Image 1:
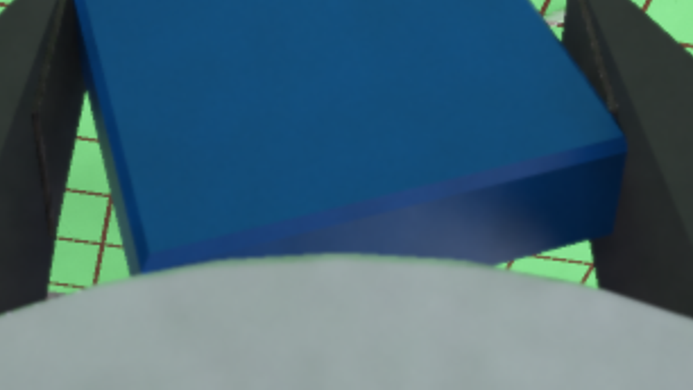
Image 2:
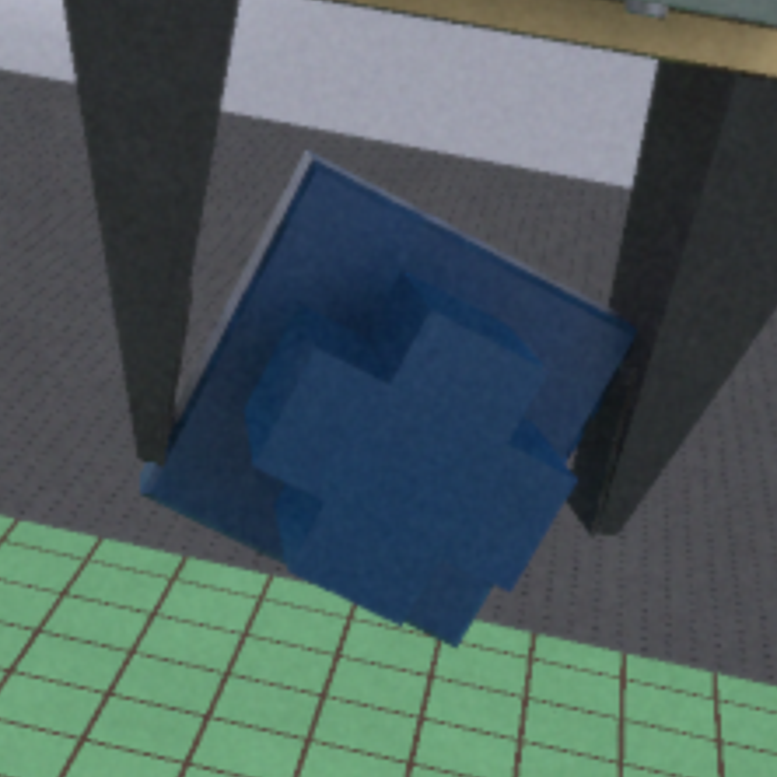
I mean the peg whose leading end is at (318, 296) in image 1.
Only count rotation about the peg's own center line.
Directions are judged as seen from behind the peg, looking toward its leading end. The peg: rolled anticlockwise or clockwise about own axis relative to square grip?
anticlockwise
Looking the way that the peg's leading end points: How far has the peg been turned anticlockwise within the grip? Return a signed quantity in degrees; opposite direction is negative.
17
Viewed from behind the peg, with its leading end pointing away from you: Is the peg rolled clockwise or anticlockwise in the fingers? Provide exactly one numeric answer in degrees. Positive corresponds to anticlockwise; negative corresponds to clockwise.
17
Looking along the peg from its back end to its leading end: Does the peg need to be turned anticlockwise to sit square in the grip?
no
